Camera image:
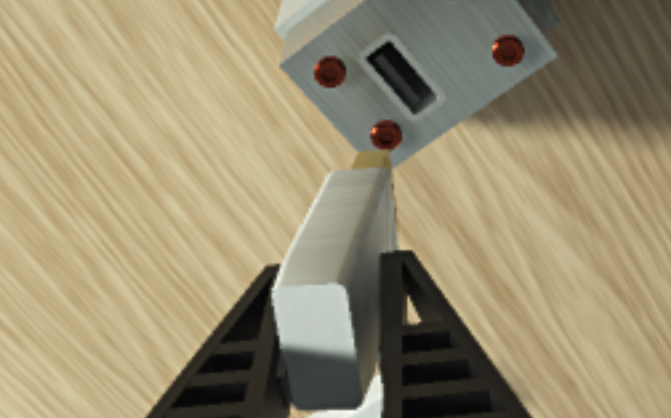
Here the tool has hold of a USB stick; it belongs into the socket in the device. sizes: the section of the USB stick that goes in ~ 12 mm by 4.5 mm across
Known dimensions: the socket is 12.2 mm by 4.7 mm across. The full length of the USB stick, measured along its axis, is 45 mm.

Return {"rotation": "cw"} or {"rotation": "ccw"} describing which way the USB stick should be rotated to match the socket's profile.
{"rotation": "ccw"}
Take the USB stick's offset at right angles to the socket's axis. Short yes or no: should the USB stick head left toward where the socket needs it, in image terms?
No
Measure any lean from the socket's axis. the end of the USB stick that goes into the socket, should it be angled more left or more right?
left
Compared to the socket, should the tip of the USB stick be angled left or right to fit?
Left.
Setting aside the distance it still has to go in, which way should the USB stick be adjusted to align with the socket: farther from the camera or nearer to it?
Nearer
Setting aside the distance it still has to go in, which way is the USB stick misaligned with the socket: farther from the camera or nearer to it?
Farther
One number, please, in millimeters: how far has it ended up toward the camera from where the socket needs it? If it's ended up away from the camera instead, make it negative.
-8.9 mm
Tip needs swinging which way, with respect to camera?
Toward the camera.
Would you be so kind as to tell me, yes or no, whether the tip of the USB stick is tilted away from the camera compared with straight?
Yes
